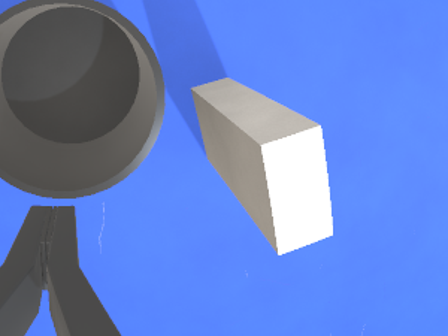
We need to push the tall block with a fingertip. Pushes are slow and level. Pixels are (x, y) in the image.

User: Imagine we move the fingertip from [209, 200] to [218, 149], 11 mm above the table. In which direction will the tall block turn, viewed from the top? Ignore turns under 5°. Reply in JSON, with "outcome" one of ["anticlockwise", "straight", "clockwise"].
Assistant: {"outcome": "straight"}
